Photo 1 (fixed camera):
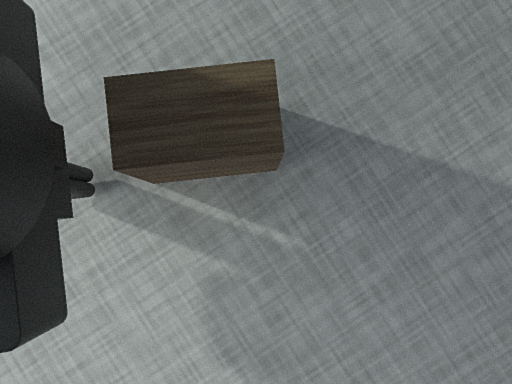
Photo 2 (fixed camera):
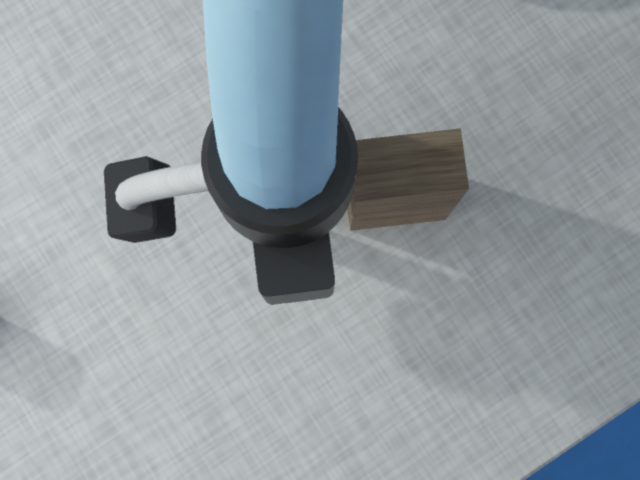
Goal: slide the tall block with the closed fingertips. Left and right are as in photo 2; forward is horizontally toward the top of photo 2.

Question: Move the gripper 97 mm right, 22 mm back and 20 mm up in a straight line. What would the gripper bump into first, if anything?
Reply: The tall block
